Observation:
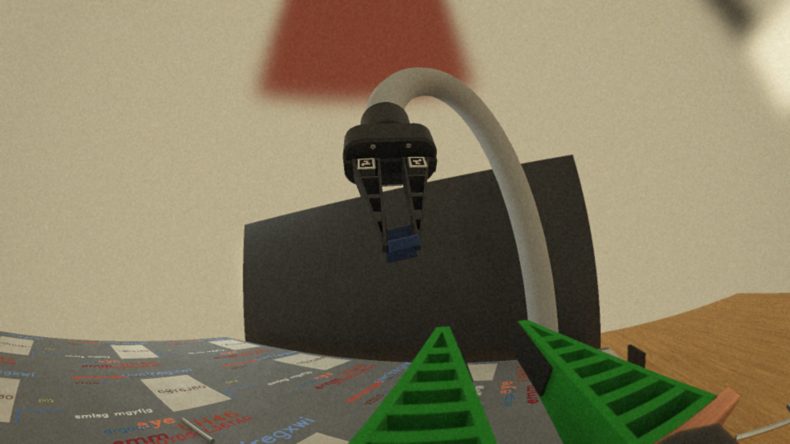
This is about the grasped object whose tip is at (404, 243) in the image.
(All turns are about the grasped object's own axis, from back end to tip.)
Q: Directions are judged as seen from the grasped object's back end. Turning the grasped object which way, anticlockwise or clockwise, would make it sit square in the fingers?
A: anticlockwise
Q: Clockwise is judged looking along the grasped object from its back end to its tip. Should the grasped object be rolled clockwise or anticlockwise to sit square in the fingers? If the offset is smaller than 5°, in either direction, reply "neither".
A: anticlockwise
